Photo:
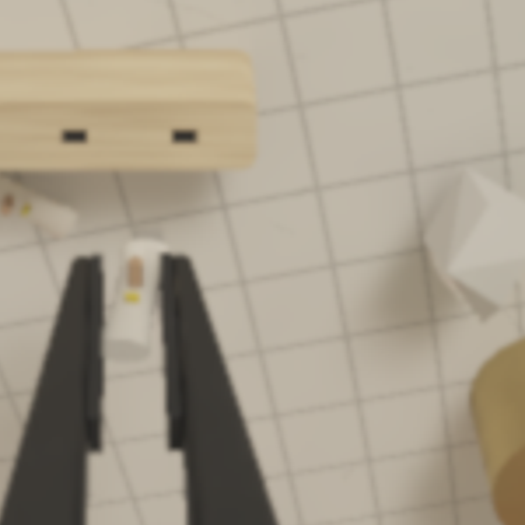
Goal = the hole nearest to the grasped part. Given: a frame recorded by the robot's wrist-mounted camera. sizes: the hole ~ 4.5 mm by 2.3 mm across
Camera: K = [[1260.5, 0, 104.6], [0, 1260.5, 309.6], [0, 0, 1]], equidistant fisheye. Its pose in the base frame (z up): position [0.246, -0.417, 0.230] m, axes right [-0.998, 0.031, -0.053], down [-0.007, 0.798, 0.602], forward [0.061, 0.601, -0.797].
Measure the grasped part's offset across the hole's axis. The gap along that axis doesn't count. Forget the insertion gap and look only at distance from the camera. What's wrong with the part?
Too far from the camera.
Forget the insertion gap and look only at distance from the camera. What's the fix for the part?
Move it toward the camera.
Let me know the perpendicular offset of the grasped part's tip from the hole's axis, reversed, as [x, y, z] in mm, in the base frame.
[-5.8, -3.8, 0.0]
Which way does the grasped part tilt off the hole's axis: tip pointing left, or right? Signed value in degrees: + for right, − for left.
6
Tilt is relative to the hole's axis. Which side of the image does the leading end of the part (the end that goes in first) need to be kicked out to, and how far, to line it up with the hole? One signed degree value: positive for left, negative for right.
6°
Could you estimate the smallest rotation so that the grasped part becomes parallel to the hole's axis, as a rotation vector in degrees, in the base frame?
[0, -6, 0]
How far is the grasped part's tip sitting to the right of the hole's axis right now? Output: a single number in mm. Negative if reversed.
-5.7
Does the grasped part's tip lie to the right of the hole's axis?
No
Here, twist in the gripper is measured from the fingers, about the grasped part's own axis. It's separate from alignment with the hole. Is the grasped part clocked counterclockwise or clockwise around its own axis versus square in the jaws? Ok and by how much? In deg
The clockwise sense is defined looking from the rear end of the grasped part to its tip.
Hard to tell from this view: probably between 22° clockwise and 20° counterclockwise. A closer look or another angle would help.
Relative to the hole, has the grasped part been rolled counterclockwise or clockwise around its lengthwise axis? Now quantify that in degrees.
Unclear from this view: probably between 6° clockwise and 35° counterclockwise. A closer look or another angle would help.
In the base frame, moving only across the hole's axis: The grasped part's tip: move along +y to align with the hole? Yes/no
No
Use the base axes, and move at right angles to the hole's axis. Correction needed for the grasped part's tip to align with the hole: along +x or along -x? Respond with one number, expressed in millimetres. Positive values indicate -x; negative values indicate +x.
5.8
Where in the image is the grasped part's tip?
(150, 233)
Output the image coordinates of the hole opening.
(184, 136)
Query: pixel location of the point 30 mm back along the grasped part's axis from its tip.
(124, 340)
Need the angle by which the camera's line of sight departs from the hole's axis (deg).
29°
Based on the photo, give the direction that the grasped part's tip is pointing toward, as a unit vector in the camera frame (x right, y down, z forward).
[0.16, -0.60, 0.79]
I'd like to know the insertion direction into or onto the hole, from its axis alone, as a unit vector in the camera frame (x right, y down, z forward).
[0.05, -0.60, 0.80]
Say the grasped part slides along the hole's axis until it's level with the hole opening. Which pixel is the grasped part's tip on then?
(153, 153)
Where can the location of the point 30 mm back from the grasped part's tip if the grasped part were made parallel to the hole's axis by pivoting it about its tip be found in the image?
(145, 342)
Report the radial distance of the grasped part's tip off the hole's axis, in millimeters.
6.9 mm
